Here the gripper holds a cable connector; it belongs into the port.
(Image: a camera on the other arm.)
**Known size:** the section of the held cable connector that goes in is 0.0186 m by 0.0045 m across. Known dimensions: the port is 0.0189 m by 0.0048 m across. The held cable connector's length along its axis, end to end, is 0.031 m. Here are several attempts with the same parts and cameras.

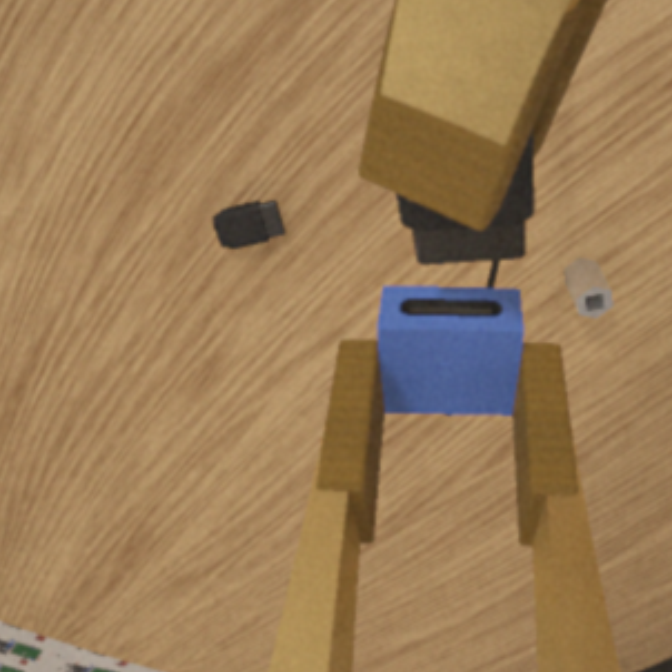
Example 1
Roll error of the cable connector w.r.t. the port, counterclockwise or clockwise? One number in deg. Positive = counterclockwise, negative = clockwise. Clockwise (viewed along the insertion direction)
0.1
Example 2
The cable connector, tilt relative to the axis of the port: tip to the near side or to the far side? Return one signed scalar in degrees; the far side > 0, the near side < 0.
-2.3
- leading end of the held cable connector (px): (471, 255)

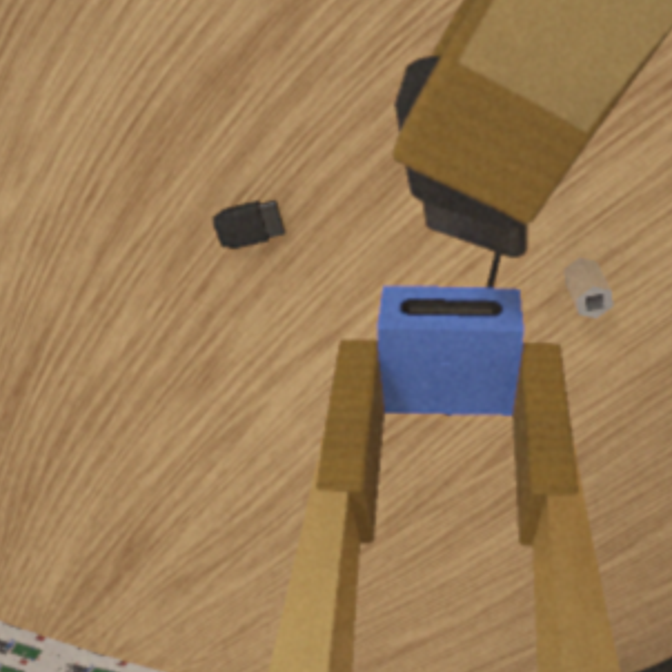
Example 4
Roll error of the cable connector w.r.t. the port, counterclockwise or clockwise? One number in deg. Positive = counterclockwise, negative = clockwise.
-30.5
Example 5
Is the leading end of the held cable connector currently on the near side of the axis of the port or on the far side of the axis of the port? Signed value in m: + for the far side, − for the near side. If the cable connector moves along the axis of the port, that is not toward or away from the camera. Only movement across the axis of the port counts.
0.0004
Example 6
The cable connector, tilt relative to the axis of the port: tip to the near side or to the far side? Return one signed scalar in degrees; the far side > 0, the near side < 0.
8.7
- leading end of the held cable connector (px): (475, 235)

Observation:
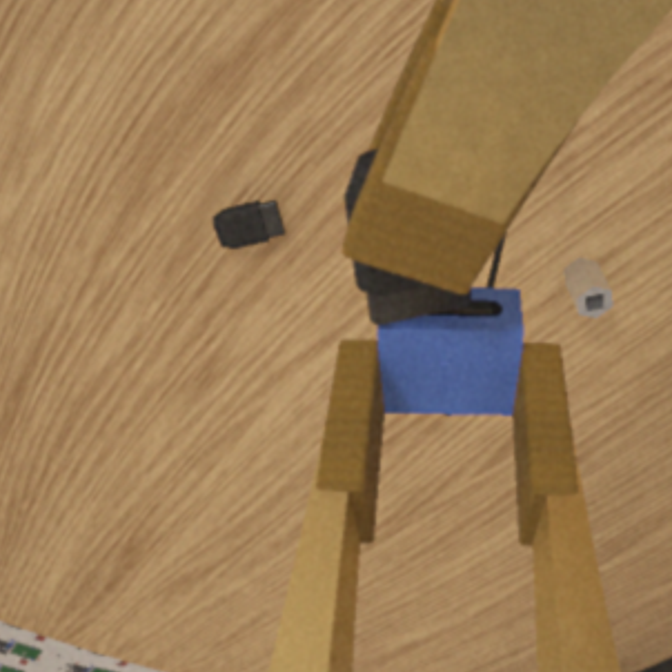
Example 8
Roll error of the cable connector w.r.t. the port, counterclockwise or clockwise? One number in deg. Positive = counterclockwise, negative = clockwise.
18.1
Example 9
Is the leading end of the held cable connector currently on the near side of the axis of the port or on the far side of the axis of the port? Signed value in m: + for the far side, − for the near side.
-0.0021
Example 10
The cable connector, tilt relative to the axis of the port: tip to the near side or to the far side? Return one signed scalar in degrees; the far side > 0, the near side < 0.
-1.8
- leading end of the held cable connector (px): (420, 309)

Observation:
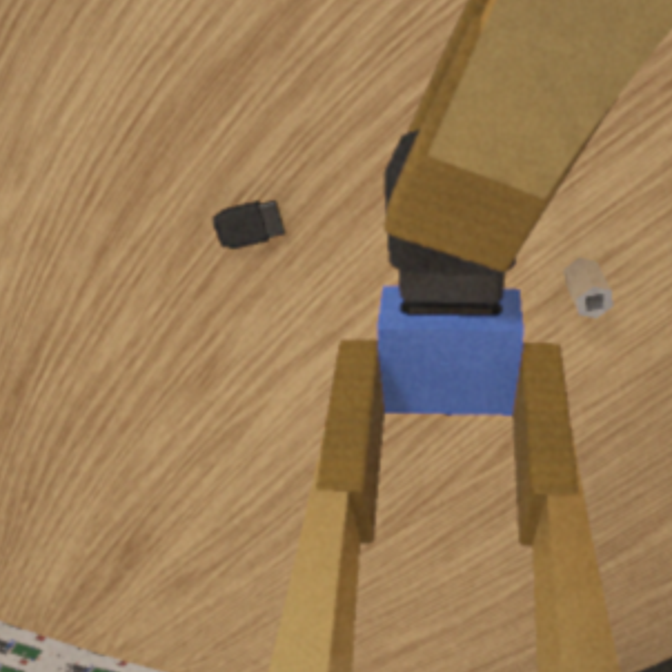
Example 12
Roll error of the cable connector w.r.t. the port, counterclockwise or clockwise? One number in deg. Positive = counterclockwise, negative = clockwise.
0.0
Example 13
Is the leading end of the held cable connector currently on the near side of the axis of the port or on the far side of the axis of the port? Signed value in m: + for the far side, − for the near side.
0.0000
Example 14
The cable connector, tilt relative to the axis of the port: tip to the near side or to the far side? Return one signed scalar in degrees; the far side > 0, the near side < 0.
0.0
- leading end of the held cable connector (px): (451, 294)

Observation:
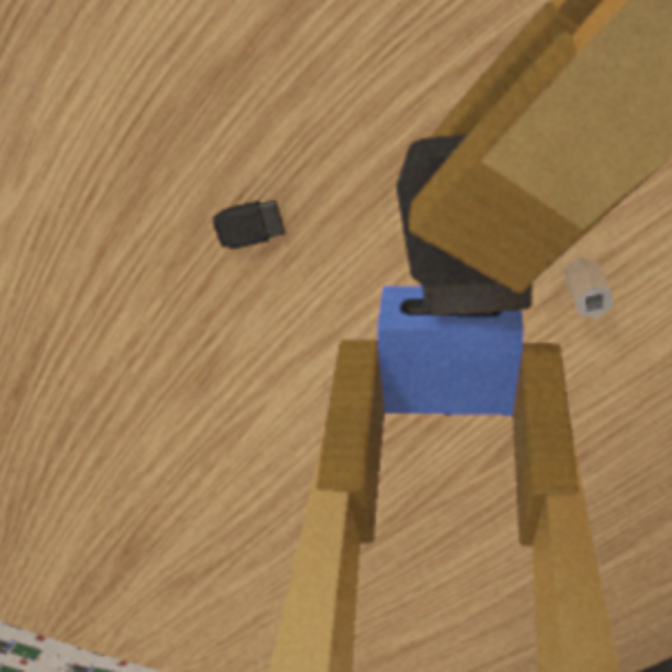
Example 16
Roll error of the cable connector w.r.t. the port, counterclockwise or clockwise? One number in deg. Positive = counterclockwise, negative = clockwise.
0.0
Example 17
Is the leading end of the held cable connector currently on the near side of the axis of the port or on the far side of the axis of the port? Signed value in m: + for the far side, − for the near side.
-0.0044
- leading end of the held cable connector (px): (478, 304)

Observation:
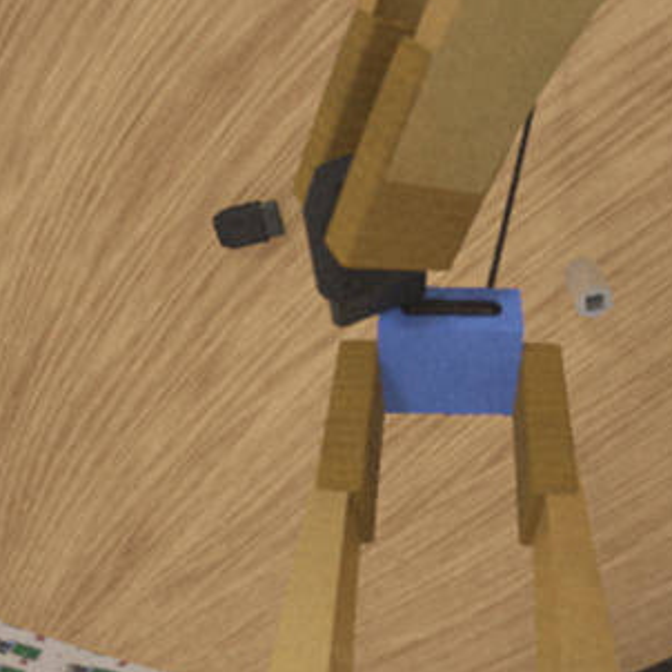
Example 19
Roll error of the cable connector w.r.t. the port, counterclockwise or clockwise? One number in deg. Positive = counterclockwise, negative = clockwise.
29.6
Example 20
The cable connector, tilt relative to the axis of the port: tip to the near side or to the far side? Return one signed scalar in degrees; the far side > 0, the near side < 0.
3.3
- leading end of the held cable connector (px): (379, 305)

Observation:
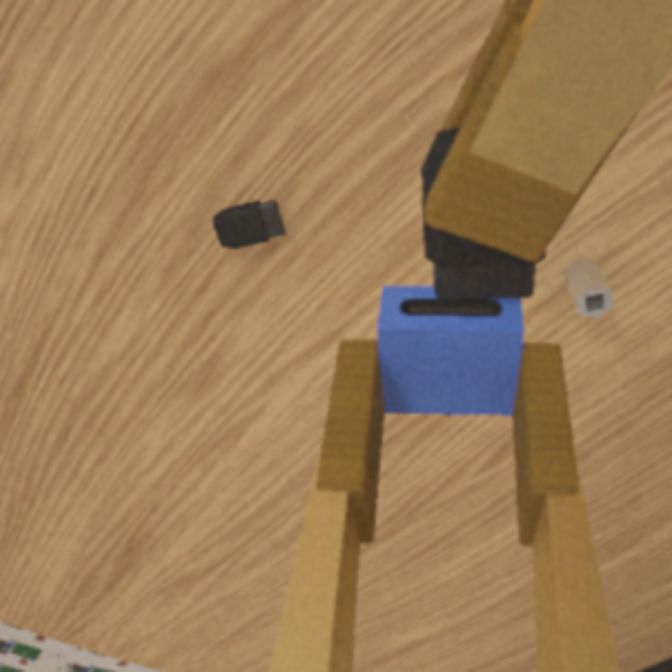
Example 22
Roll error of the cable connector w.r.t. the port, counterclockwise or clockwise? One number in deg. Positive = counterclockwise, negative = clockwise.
1.4
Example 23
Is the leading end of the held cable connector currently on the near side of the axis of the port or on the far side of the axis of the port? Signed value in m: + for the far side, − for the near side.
0.0038
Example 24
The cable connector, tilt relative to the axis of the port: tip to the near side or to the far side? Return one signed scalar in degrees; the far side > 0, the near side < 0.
-8.2
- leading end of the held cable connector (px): (483, 292)
